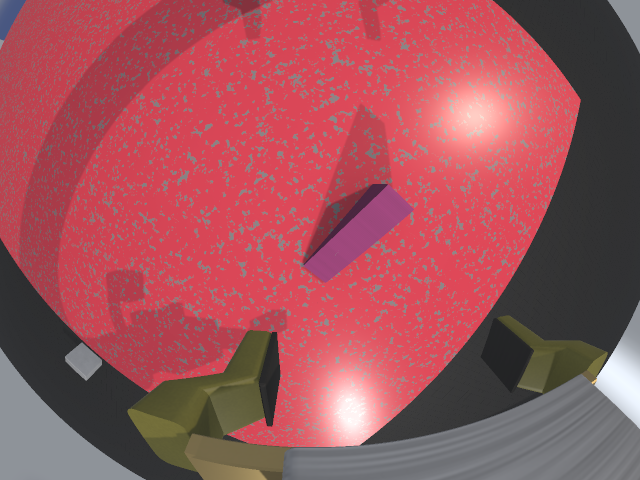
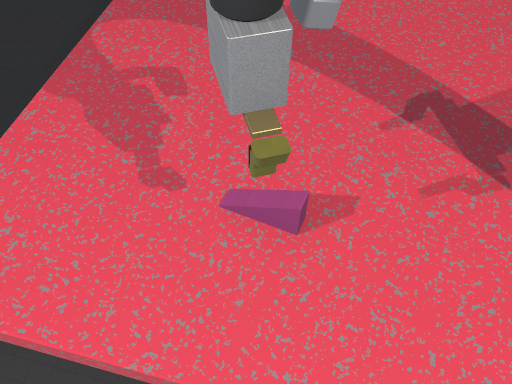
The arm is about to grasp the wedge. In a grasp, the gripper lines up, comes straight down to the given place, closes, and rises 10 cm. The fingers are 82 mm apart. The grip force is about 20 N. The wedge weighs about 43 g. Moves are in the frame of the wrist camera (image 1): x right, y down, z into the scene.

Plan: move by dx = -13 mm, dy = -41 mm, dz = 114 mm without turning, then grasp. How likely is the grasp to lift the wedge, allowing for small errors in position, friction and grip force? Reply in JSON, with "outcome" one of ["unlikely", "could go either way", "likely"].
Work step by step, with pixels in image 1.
Open fingertips: (285, 238) and (389, 239)
Their height above the table: 7 mm
Way in: clear.
The fingers overlap it by 26 mm from their tips.
Width at the pads: 45 mm
Once gripped, the pads press on it head-on.
Weight: about 43 g
Center of mass: (362, 225), 13 mm horizontally from the middle of where it's gripped
The pads can hold that.
Answer: {"outcome": "likely"}

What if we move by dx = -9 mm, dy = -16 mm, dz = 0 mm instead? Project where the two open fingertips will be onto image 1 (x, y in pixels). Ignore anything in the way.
(250, 310) and (474, 303)

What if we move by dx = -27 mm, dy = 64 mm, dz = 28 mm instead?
(244, 428) and (392, 427)
